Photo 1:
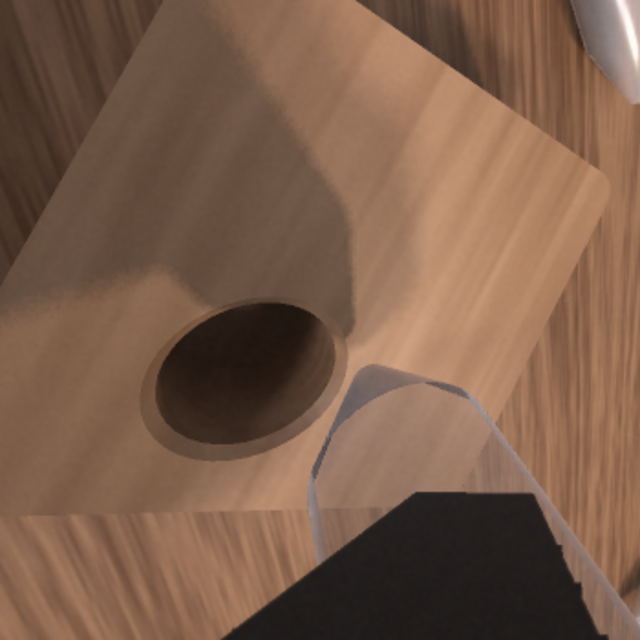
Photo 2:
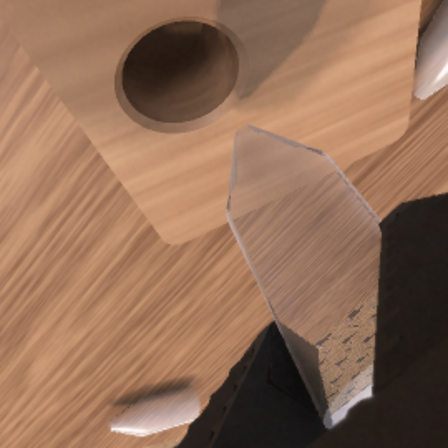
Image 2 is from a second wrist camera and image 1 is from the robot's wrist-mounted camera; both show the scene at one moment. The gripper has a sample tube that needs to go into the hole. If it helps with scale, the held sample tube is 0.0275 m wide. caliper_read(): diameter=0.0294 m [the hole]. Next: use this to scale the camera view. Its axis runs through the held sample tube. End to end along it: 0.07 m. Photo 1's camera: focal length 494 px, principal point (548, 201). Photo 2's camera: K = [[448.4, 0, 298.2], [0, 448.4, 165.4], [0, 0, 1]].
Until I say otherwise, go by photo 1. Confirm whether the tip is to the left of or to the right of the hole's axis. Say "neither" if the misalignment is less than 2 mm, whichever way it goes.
right
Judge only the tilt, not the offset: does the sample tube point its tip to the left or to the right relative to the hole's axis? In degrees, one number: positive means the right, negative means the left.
+4
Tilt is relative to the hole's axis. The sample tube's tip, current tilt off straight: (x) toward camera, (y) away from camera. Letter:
y
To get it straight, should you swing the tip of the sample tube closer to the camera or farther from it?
closer
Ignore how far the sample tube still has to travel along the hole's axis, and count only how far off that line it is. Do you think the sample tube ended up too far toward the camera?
No
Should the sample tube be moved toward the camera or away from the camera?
toward the camera
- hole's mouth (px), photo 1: (255, 379)
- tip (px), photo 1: (370, 380)
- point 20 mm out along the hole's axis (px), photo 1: (272, 448)
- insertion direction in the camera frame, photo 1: [-0.59, -0.26, 0.76]
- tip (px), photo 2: (246, 135)
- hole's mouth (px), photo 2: (186, 80)
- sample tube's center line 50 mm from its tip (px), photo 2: (338, 283)
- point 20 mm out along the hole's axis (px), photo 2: (213, 131)
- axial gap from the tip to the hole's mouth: 10 mm
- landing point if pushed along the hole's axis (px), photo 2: (232, 113)
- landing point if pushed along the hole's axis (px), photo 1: (355, 354)
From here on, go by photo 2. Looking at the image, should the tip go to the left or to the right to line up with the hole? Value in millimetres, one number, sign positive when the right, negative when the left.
-6
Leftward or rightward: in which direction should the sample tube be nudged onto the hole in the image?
Leftward
